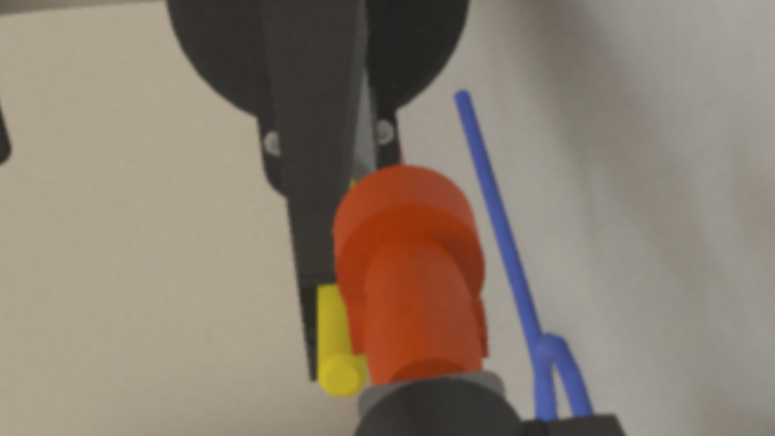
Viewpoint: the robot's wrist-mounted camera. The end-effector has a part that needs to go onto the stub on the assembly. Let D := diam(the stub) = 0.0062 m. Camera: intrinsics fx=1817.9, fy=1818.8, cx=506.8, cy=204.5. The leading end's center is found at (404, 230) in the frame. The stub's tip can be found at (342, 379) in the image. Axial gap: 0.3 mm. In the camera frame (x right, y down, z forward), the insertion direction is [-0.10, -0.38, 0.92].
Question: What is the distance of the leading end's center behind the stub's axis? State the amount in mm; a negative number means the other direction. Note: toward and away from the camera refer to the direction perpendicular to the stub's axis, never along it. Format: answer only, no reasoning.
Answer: -20.0
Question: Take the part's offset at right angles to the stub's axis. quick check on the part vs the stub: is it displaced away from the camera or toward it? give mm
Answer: toward the camera, 20.0 mm
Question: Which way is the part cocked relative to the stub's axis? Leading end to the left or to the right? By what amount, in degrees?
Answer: left, 1°
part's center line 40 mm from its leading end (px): (428, 382)
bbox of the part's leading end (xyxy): [333, 164, 475, 294]
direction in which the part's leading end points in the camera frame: [-0.11, -0.38, 0.92]
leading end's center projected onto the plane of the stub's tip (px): (404, 229)
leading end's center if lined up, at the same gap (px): (342, 380)
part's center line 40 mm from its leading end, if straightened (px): (422, 382)
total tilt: 1°
